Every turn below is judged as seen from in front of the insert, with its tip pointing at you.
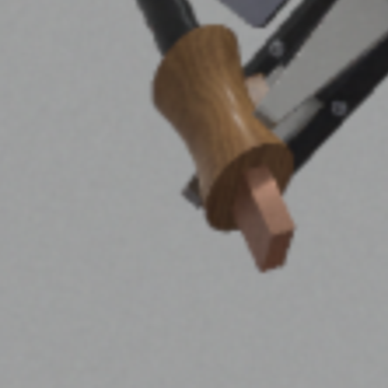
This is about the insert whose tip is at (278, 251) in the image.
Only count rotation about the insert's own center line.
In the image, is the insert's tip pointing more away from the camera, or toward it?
Toward
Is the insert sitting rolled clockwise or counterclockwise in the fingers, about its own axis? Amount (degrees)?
Counterclockwise, 26.6 deg
